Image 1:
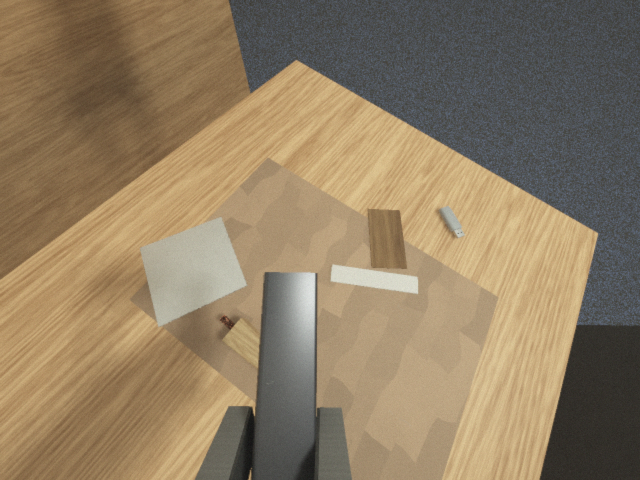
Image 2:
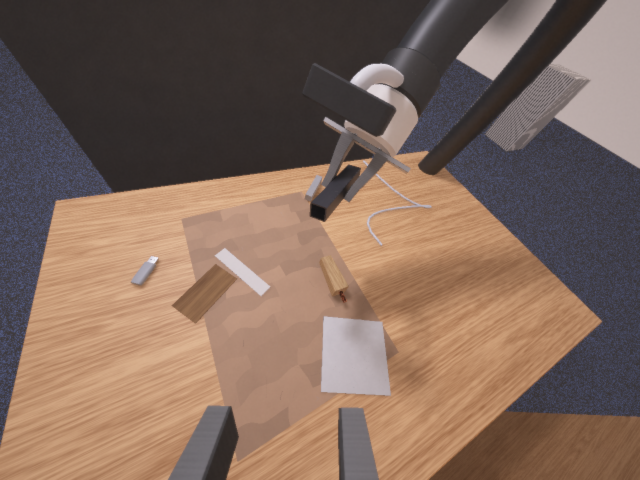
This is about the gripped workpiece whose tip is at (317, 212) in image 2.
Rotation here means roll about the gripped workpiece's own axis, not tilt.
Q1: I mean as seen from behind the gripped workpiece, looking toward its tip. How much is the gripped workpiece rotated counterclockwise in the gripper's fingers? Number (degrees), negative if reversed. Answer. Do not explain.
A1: -17
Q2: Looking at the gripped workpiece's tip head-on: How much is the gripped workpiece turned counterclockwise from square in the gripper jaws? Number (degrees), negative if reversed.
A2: 17
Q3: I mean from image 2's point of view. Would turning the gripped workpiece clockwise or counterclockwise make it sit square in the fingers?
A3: Clockwise
